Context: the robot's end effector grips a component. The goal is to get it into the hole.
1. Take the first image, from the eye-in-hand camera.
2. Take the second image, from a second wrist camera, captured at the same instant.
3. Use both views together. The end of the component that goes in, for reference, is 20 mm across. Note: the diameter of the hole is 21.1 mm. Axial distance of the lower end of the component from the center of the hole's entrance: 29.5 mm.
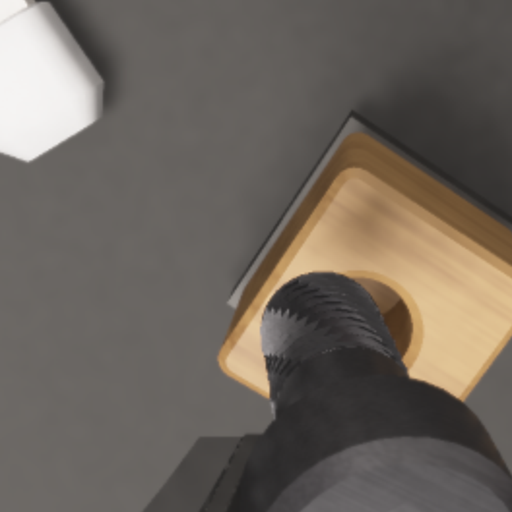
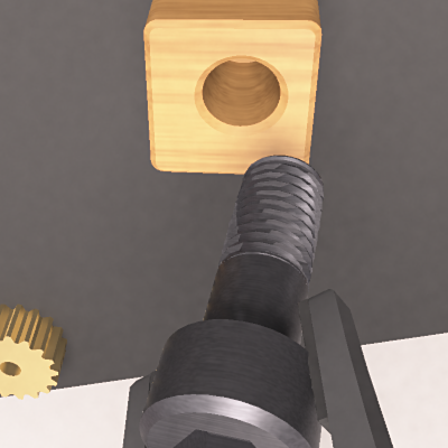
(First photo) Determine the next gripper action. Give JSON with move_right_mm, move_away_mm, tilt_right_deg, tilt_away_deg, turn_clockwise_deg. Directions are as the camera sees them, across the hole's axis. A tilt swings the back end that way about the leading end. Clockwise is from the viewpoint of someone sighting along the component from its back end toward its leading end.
{"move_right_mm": 6.7, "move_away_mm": 11.1, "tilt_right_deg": -9, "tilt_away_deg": -1, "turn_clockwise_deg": 0}
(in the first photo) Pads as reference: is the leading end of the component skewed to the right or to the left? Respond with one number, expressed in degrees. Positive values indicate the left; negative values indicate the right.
13.8
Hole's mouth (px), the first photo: [358, 332]
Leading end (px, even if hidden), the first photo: [320, 325]
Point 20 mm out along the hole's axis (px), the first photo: [356, 370]
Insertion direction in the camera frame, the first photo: [-0.09, -0.32, 0.94]
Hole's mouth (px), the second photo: [240, 97]
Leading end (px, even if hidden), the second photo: [283, 185]
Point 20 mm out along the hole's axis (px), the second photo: [238, 138]
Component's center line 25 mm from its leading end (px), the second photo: [267, 258]
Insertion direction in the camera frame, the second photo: [0.14, -0.61, 0.78]
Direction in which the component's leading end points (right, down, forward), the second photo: [0.28, -0.64, 0.72]
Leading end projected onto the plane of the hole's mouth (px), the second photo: [281, 119]
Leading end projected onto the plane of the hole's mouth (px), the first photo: [327, 274]
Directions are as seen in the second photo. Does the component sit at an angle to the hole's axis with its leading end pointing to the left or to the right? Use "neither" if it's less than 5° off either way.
Right
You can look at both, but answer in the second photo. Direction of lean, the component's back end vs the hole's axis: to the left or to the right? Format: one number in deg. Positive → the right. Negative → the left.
-8.7
